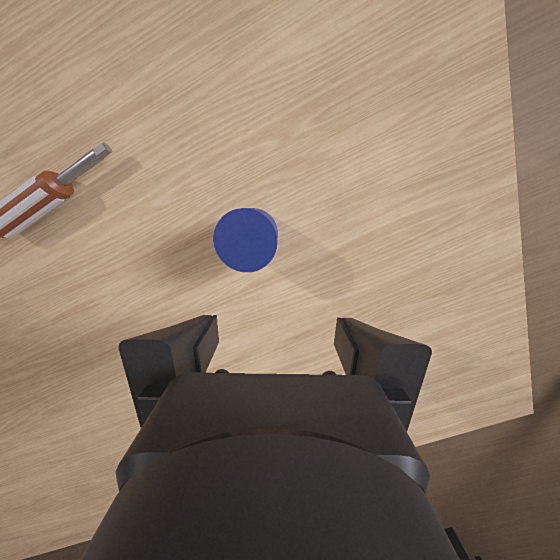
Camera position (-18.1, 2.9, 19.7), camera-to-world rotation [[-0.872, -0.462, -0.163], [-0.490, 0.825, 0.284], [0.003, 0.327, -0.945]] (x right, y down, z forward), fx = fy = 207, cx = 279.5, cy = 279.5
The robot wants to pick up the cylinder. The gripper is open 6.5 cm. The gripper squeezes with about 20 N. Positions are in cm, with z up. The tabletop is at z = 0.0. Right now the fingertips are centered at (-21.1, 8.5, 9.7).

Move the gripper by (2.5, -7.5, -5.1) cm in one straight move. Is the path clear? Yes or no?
No

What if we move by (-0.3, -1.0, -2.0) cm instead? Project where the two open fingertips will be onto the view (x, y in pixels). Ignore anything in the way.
(238, 301) and (340, 303)

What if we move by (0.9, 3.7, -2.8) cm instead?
(197, 341) and (286, 342)
